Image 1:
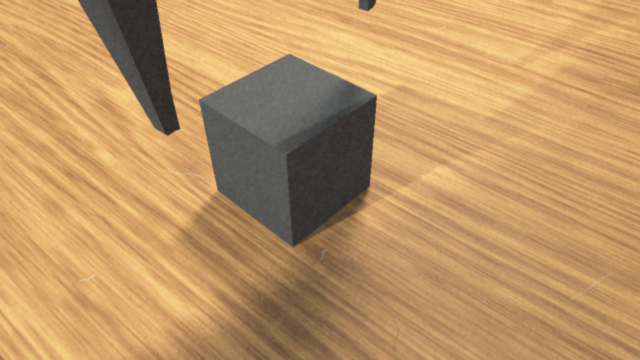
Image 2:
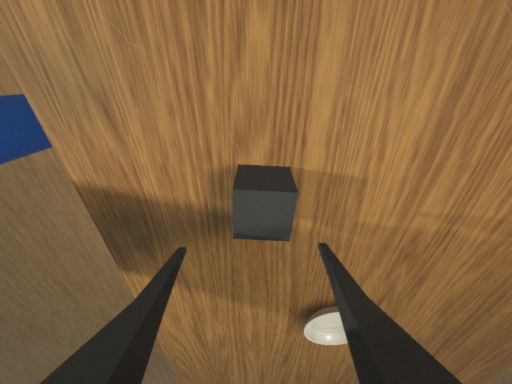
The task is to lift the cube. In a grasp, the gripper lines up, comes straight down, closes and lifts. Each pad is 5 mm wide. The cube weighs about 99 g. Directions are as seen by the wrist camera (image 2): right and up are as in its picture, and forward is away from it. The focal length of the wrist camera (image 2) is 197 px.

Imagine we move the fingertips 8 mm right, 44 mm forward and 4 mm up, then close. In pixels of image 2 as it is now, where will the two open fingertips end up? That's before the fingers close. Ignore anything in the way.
[211, 231] and [312, 227]

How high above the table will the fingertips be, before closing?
31 mm

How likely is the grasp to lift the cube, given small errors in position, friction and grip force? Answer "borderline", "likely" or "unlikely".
borderline
